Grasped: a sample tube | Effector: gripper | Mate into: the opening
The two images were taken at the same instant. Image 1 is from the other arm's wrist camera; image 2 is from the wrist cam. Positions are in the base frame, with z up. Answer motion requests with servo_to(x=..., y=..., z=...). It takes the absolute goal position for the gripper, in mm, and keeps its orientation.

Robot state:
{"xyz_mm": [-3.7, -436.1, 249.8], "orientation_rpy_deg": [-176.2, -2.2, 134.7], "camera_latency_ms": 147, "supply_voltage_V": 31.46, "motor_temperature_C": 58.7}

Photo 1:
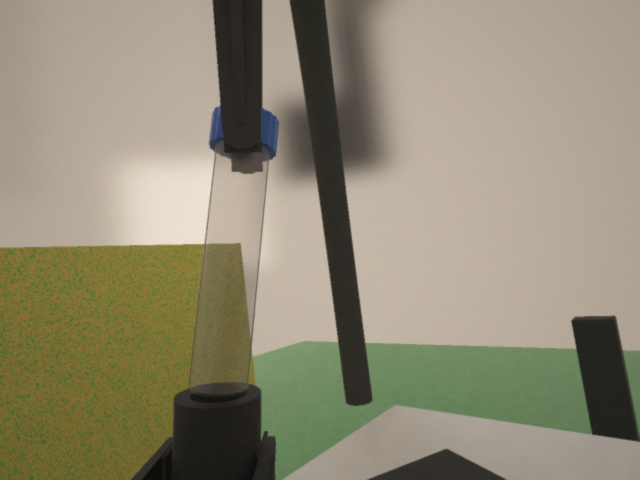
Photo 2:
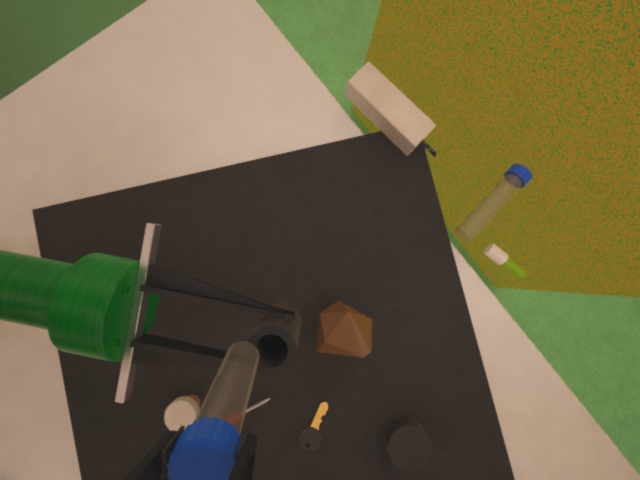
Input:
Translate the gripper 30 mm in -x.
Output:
servo_to(x=-33.7, y=-436.1, z=249.8)
